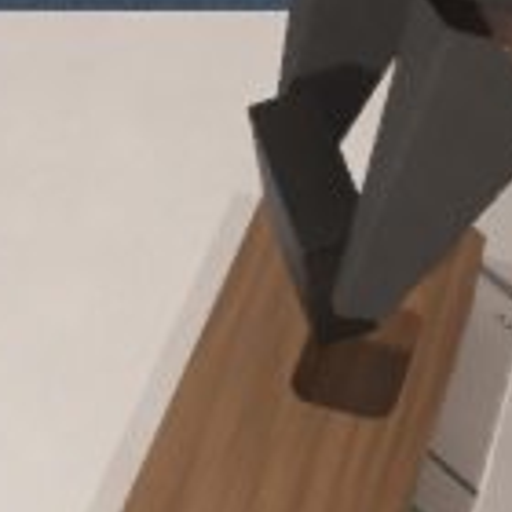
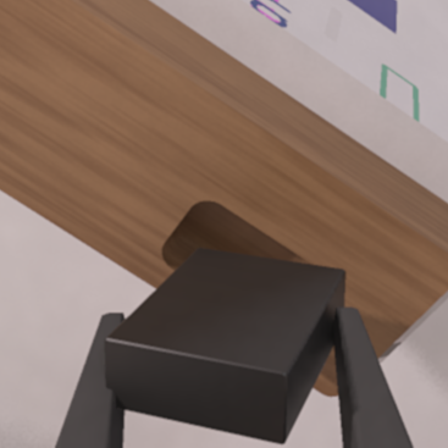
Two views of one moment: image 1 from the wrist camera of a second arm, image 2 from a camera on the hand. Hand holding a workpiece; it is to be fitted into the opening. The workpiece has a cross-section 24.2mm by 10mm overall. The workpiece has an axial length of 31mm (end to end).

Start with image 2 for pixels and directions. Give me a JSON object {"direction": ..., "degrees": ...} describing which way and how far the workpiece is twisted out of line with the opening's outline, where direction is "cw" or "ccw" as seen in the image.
{"direction": "ccw", "degrees": 35}

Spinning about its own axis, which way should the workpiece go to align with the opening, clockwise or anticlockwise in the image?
It should go clockwise.

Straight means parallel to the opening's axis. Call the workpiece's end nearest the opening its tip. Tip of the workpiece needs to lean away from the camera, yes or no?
No

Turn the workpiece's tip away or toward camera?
toward

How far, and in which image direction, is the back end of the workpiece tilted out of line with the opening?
12° to the left

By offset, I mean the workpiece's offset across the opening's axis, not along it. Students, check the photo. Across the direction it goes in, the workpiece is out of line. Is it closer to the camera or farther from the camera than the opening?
Closer

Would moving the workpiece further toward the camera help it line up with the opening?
No

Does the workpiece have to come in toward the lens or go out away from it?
out

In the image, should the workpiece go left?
Yes

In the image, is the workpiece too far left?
No
